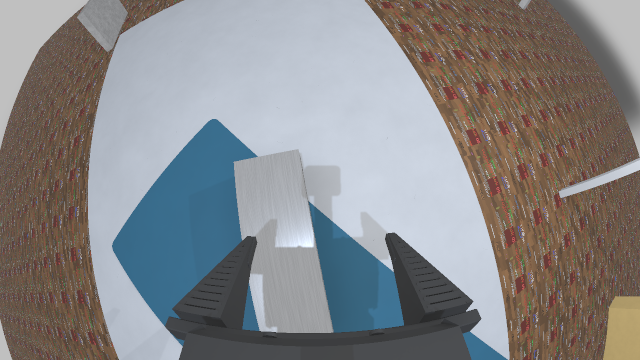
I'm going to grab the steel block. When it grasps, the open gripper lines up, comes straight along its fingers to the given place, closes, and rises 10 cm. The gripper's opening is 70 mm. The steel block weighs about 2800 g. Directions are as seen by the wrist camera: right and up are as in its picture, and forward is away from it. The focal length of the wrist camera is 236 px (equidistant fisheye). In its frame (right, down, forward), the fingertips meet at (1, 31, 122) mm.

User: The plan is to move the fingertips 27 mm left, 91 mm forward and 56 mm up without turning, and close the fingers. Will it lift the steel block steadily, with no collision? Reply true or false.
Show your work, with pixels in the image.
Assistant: Open fingertips: (254, 154) and (329, 152)
Their height above the table: 30 mm
Way in: a finger hits the steel block at (251, 160).
Answer: false

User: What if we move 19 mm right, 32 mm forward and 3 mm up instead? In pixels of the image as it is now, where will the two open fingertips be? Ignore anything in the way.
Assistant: (296, 224) and (398, 220)

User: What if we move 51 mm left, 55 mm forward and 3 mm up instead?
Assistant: (214, 215) and (299, 216)

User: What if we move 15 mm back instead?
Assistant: (248, 247) and (393, 243)

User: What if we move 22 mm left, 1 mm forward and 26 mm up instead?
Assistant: (219, 190) and (346, 188)

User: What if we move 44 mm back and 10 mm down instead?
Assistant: (229, 290) and (413, 286)

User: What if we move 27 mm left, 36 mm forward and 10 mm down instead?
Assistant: (235, 239) and (332, 239)

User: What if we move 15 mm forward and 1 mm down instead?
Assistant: (263, 234) and (378, 231)

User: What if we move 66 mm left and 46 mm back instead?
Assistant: (109, 248) and (236, 265)
